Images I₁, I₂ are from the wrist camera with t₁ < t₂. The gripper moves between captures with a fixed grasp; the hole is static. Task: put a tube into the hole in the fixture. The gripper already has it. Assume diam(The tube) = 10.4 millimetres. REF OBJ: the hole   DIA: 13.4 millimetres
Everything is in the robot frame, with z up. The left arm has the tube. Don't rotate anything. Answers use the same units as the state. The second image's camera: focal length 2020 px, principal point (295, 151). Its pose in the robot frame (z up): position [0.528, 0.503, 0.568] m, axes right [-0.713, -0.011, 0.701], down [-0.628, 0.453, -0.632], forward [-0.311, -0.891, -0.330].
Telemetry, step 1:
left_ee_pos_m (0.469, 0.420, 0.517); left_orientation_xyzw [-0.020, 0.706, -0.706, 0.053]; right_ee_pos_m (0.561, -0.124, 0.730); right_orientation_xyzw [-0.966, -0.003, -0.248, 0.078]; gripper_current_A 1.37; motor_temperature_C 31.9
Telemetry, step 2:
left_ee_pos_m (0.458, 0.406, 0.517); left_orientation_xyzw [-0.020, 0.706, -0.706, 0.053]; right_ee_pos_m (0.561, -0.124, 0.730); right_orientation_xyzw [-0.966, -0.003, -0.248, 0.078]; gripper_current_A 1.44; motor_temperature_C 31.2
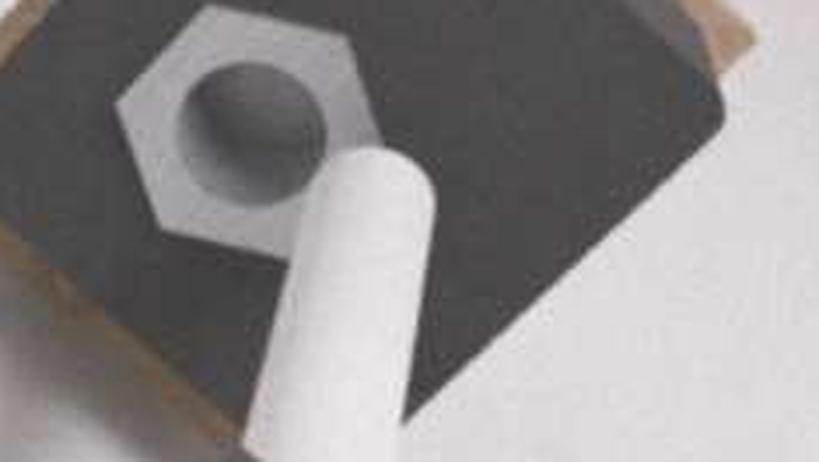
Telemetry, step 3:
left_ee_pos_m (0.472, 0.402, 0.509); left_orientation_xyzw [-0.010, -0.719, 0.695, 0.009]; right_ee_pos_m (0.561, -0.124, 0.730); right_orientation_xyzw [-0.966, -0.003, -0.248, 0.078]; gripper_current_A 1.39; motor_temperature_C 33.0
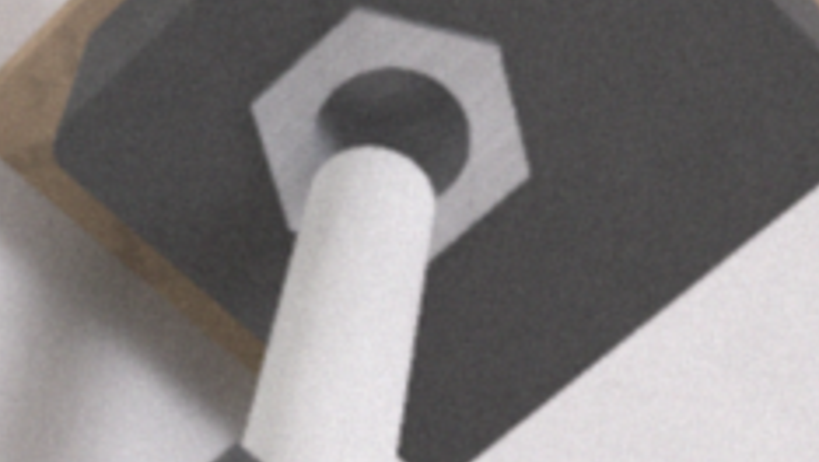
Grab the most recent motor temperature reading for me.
33.0 C
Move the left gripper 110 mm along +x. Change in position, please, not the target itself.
(0.110, 0.000, 0.000)
